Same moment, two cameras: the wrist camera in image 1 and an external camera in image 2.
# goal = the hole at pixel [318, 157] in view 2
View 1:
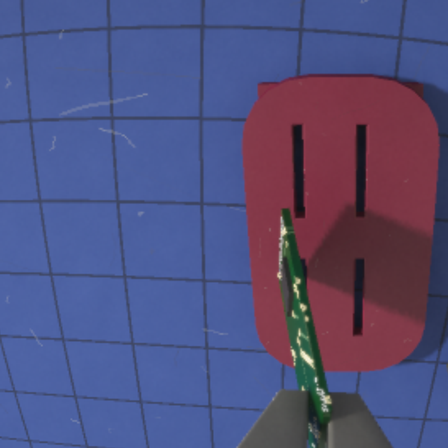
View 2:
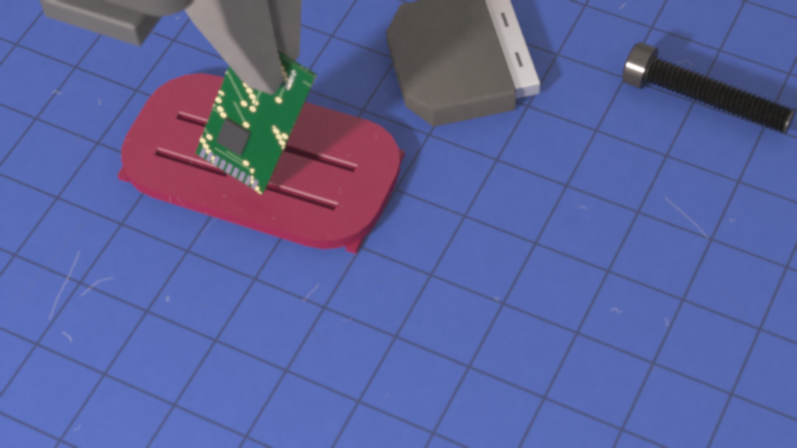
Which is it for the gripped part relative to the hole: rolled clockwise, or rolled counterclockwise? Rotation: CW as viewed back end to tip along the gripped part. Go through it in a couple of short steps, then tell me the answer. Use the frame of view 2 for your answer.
Across its tip, its midline runs from [196, 152] to [263, 193]
Matched to the hole, that would run from [195, 153] to [264, 191]
So it's rolled about 4° clockwise
Answer: Clockwise

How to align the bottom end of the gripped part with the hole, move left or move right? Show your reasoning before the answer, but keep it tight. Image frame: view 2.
Tip at [229, 172], hole at [318, 157]
Gap along the axis ≈ 6.3 mm
Pushed straight in, it lands at [232, 186]
Its miss has a component of 89.2 px left
Scale that way ≈ 3.72 px/mm
Offset = 89.2 / 3.72 = 24.0 mm
Answer: Right

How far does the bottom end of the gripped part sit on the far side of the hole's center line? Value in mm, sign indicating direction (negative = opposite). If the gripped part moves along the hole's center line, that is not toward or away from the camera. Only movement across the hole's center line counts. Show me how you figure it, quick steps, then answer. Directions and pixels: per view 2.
View 2: tip at [229, 172], hole at [318, 157]
View 1: tip at [283, 244], hole at [359, 299]
Let g be the gap along the axis, d the offset away from view 2's camera, and s the offset to the right in view 2
s ≈ -24.0 mm
In view 2 it looks -0.9 mm out along the axis: 0.6 g + 0.8 d + 0.04 s = -0.9
In view 1 it looks -13.0 mm out along the axis: 0.52 g - 0.4 d + 0.76 s = -13.0
Solving: g = 6.4 mm, d = -4.7 mm
Answer: -4.7
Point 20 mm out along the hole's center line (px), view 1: [362, 347]
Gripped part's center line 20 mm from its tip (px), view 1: [297, 314]
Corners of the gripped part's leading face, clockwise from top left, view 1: [281, 207], [289, 207], [285, 276], [278, 277]
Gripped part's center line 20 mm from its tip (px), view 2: [249, 125]
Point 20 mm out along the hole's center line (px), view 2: [312, 111]
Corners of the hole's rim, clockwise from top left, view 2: [283, 143], [356, 165], [353, 171], [280, 149]
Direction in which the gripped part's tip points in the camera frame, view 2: [-0.33, 0.58, 0.75]
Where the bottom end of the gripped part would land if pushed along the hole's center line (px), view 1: [285, 231]
